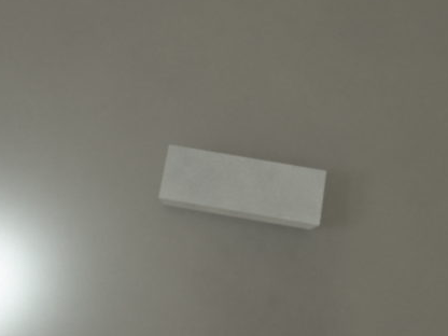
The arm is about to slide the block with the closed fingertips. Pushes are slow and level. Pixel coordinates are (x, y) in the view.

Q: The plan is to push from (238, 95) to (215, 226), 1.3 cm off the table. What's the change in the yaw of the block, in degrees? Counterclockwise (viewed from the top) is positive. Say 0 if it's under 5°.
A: 59
